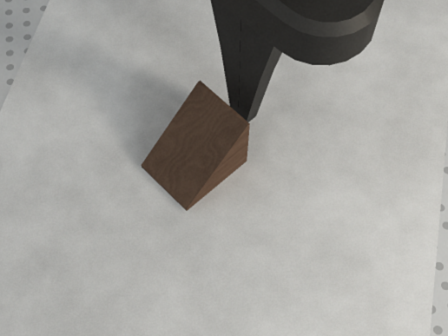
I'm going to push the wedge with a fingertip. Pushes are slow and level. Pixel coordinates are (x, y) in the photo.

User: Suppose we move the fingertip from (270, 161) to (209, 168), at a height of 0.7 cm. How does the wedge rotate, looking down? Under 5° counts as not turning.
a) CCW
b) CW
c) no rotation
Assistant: b
